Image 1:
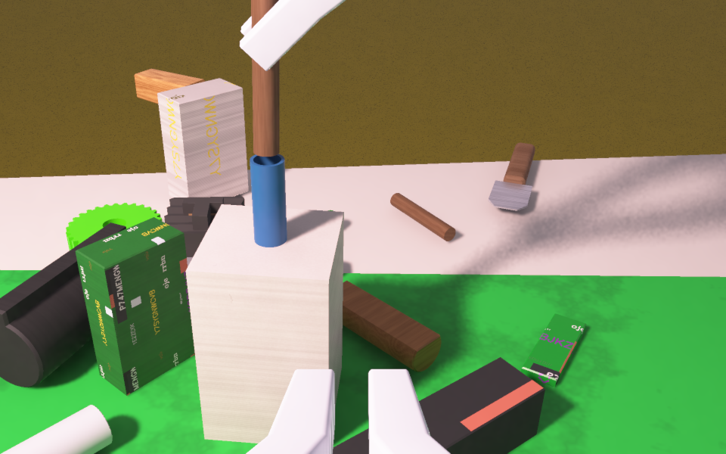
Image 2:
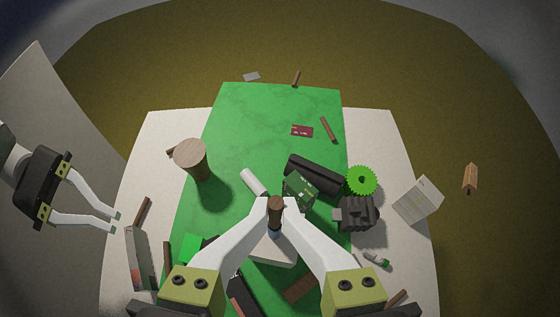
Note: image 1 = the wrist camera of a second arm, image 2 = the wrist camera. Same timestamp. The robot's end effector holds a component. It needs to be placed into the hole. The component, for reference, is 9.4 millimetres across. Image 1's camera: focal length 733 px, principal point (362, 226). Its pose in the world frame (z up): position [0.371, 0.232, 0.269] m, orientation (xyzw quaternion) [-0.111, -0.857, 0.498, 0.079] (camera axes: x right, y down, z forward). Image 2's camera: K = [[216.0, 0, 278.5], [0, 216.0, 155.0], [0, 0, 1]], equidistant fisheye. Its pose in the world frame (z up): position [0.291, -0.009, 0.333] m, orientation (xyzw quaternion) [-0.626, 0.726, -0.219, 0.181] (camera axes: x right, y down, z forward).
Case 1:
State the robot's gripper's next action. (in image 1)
It's lined up and straight, so push it straight in.
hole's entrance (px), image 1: (267, 159)
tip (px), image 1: (266, 151)
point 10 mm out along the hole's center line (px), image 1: (266, 134)
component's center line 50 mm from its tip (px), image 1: (265, 12)
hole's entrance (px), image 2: (274, 224)
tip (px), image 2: (274, 223)
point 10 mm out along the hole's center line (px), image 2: (274, 221)
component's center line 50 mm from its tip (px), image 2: (275, 205)
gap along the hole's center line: 3.0 mm
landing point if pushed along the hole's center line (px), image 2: (274, 224)
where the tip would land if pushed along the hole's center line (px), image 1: (266, 159)
